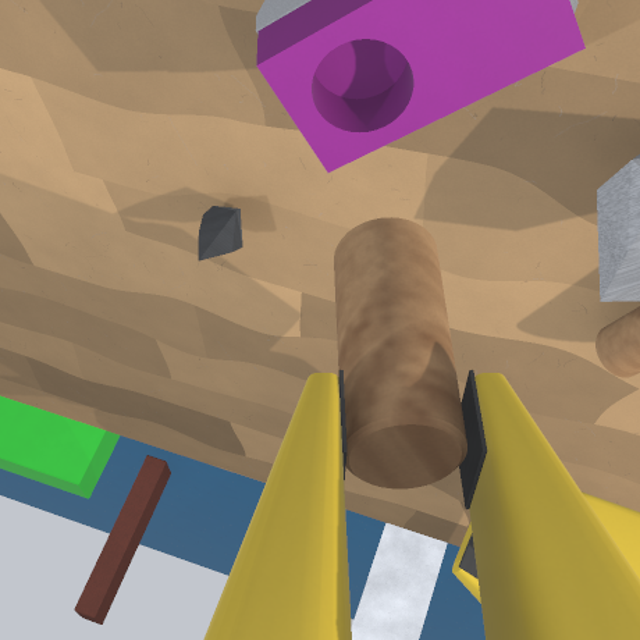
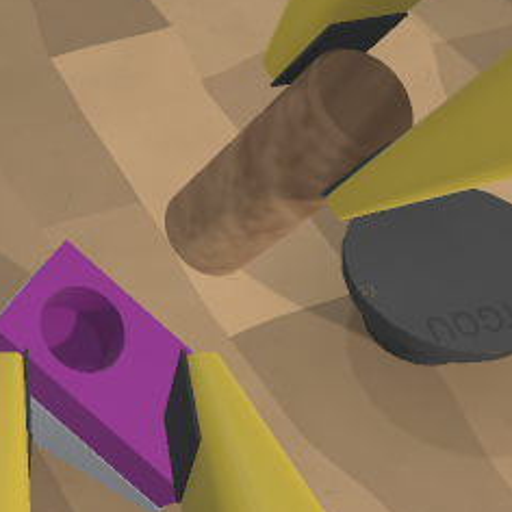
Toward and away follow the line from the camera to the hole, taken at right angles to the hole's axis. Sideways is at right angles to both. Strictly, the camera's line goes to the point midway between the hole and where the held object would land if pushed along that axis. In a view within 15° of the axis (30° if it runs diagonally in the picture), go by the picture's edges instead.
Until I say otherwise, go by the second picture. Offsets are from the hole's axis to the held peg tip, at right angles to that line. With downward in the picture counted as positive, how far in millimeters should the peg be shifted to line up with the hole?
-1.6 mm
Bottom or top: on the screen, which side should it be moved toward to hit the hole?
top
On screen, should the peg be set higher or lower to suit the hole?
higher
